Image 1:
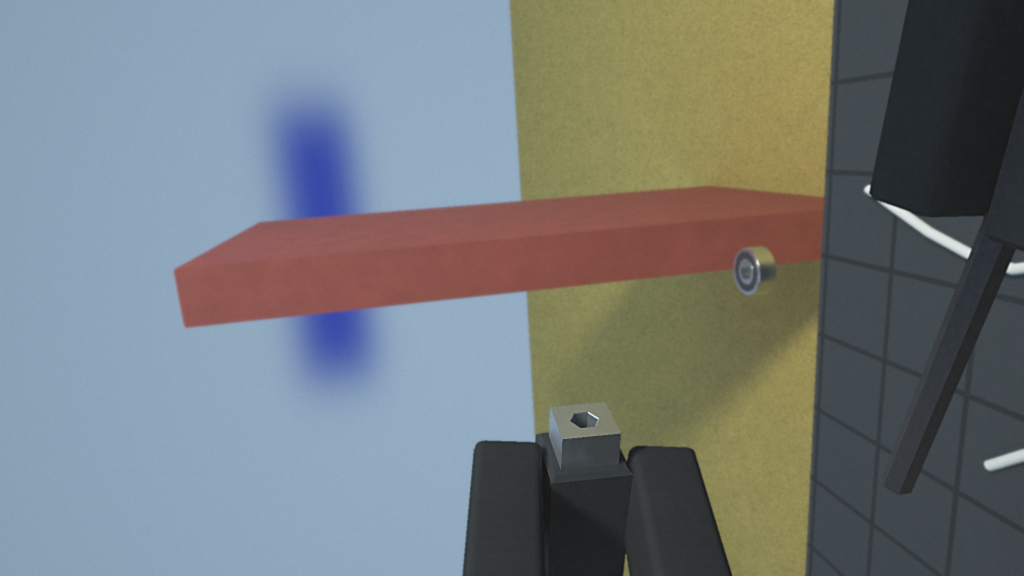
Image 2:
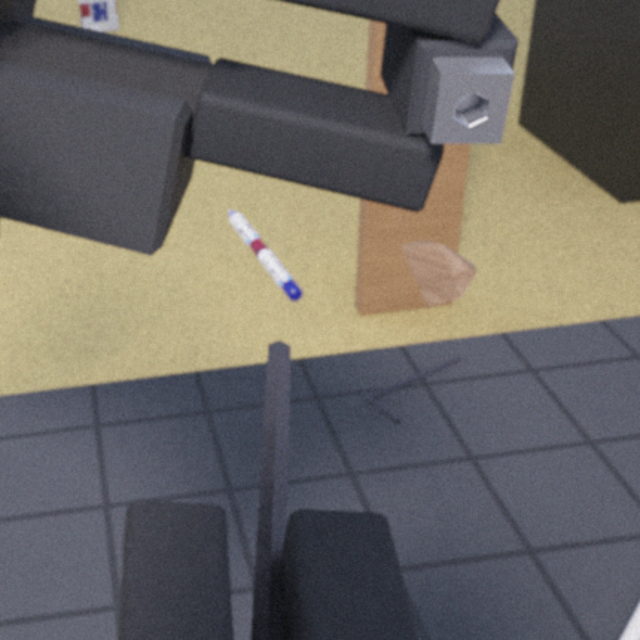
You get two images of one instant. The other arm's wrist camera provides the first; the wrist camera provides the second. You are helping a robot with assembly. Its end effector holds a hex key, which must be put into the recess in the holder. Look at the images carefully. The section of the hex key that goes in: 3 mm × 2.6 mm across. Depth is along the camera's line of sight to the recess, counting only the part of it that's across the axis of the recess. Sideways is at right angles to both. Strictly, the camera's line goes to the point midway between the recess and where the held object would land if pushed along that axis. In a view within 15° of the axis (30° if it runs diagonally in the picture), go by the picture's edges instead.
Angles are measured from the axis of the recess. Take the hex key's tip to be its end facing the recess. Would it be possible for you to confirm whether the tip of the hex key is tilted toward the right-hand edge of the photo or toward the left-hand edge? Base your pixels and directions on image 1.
It is tilted toward the left-hand edge.
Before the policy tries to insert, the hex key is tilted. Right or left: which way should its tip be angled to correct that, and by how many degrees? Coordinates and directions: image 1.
Right, 2 degrees
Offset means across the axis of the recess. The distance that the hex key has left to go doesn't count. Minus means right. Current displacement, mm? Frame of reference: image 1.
-34.4 mm
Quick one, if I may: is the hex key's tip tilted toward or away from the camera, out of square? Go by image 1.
Away
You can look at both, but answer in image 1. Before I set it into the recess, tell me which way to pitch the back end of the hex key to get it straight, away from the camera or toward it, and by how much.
Away from the camera by 4°
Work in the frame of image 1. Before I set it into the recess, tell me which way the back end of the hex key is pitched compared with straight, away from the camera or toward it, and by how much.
Toward the camera by 4°
